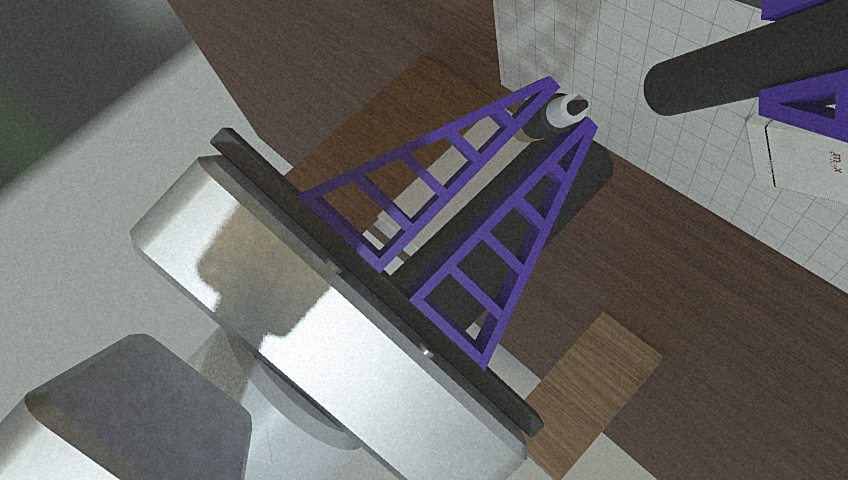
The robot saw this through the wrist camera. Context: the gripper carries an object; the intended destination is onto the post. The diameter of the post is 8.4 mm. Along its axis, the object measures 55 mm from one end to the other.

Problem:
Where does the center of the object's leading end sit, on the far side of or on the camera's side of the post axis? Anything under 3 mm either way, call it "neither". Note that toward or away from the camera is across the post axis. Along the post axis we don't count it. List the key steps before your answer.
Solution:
Leading end at (666, 89), post at (583, 104)
Gap along the axis ≈ 21.5 mm
Pushed straight on, it lands at (620, 103)
Its miss has a component of 35.1 px away from the camera
Scale that way ≈ 3.68 px/mm
Offset = 35.1 / 3.68 = 9.5 mm
Answer: far side

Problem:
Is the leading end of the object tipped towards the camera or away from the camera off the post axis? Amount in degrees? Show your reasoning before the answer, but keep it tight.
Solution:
If it were straight, the object would be seen about 32° from end-on
It's seen about 37° from end-on
Its rear end leans 37 - 32 = 5° away from the camera, so its leading end points towards the camera
Answer: towards, 5°
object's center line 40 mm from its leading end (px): (825, 43)
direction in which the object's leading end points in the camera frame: [-0.26, -0.06, 0.96]
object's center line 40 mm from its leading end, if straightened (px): (804, 45)
